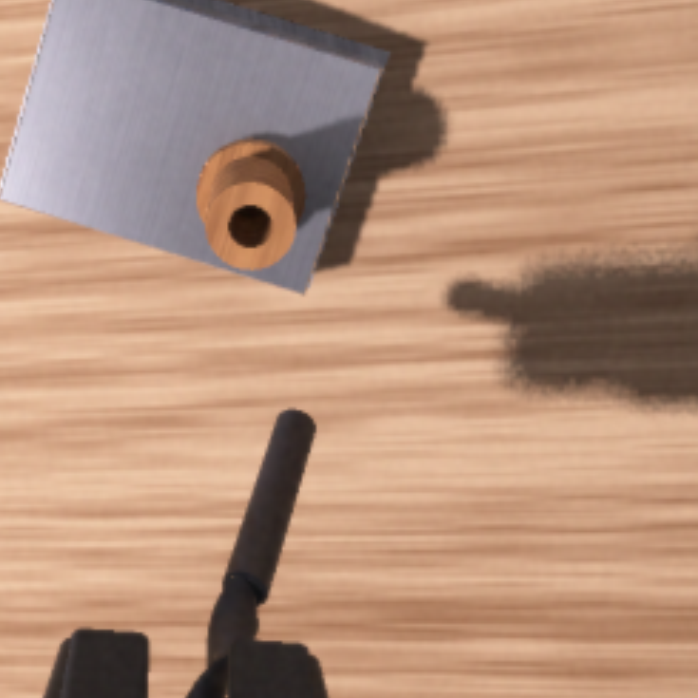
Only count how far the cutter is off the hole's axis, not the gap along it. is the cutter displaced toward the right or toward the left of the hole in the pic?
toward the right
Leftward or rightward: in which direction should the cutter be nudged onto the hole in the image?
Leftward
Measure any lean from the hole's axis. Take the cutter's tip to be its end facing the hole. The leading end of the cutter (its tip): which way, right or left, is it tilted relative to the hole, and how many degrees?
Right, 14.0°
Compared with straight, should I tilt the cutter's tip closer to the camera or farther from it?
Farther from the camera.
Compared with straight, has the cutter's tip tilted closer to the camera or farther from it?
Closer to the camera.
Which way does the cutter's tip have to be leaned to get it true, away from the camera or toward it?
Away
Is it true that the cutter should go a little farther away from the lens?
No
